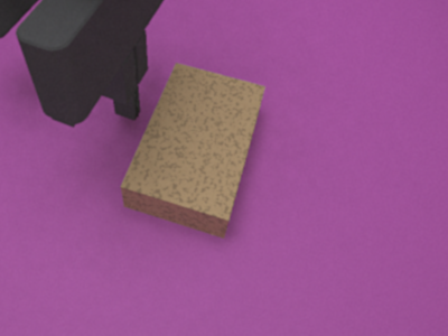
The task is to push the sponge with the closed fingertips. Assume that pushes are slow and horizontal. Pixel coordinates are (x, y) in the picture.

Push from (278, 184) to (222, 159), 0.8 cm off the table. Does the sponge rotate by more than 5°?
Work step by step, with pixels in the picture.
In the picture, it goes mostly left.
The center of mass is at (198, 143). Projected to the push's height, it's at (197, 148).
The push's line passes through the center of mass.
Pushing left, through the center of mass, slides it with almost no turn.
Answer: No.
